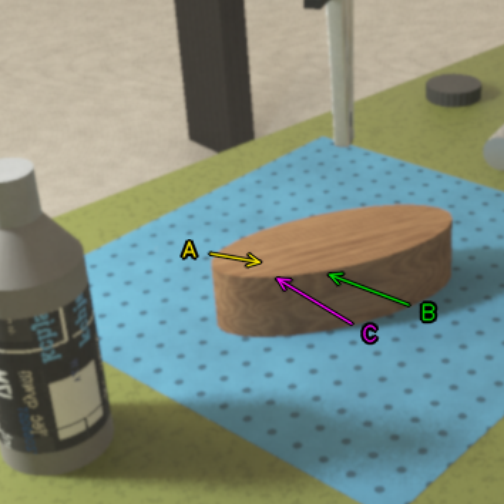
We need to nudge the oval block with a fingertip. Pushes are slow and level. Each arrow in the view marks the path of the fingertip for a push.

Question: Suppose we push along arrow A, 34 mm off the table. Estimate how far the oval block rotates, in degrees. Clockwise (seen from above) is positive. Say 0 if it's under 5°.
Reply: -10
